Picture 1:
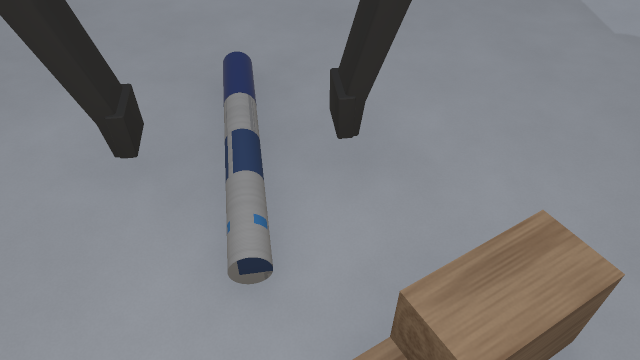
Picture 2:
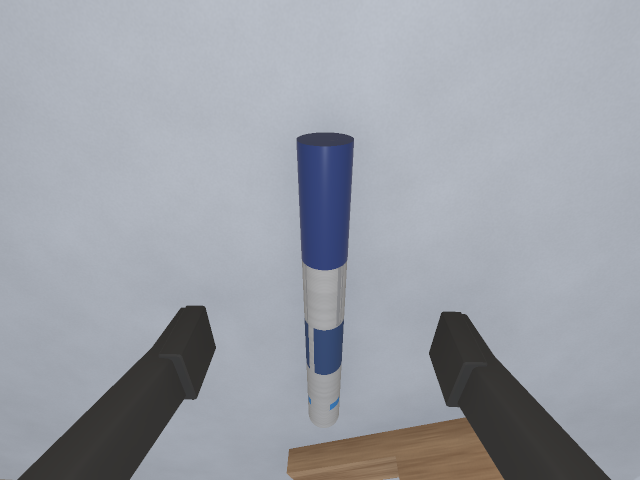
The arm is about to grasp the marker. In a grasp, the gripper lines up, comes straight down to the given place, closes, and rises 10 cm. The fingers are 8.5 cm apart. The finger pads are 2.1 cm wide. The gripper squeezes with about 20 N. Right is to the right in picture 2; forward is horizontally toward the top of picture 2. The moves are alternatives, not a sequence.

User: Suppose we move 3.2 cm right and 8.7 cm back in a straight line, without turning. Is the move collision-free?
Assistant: No.

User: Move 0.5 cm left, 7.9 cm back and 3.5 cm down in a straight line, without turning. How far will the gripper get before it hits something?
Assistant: About 3.9 cm

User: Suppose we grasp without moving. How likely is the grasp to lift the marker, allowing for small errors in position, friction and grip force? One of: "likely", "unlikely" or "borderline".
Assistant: unlikely

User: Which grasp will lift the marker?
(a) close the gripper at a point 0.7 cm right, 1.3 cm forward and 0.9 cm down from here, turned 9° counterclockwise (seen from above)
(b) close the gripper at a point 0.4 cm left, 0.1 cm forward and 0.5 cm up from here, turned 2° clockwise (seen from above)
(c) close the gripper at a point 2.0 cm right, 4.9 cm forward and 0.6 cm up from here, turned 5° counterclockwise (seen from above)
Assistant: (a)

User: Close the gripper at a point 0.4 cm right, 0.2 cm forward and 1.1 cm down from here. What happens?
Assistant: It's held firmly, and lifts cleanly.

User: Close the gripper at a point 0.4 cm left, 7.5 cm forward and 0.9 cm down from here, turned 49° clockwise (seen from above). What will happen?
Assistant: It slips out as the fingers close.

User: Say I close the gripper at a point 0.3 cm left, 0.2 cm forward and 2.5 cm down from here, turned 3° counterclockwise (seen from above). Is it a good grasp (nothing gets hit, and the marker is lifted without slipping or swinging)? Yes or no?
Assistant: No
